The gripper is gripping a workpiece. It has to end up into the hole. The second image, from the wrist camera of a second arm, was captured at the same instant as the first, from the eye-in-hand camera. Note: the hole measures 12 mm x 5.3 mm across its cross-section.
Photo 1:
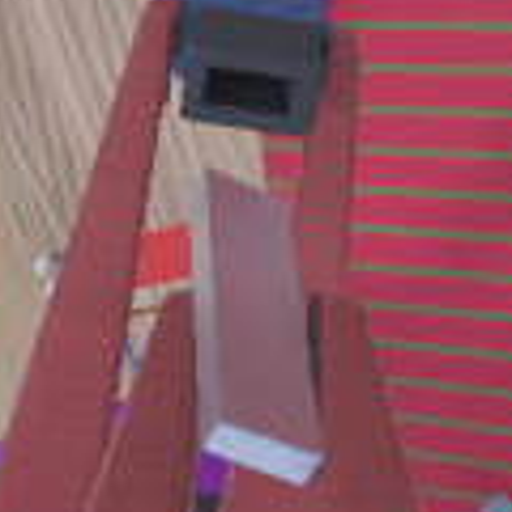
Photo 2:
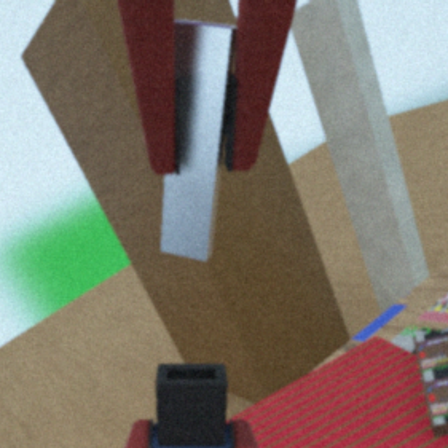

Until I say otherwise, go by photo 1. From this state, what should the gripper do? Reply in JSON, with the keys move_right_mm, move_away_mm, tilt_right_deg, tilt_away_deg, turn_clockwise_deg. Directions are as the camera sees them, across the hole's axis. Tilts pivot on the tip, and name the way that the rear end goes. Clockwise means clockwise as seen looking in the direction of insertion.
{"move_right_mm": 1.4, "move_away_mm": -1.1, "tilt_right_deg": -3, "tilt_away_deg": -9, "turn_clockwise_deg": -19}

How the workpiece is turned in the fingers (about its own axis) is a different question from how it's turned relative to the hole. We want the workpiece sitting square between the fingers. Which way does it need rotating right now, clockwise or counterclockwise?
It needs rotating counterclockwise, by 28.2°.

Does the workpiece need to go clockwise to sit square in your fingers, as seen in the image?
No

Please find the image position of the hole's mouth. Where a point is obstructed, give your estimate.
(249, 93)

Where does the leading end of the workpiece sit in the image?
(237, 194)

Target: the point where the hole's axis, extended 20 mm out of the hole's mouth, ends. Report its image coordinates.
(249, 150)

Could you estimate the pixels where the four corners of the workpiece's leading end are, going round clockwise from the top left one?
(204, 163), (286, 199), (269, 223), (188, 189)

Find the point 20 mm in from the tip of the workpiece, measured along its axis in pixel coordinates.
(248, 301)

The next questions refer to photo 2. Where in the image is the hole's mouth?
(191, 372)

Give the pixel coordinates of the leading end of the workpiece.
(186, 254)

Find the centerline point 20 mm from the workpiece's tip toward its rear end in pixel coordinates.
(194, 159)

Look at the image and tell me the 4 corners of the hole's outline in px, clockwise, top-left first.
(167, 368), (215, 368), (215, 377), (167, 377)

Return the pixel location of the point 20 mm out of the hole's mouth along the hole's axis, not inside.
(191, 296)

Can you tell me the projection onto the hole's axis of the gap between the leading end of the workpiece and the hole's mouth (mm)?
30.3

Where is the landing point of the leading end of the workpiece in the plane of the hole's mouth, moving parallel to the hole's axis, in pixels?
(186, 375)

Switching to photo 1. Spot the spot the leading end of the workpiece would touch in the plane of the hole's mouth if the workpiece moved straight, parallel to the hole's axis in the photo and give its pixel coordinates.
(239, 100)
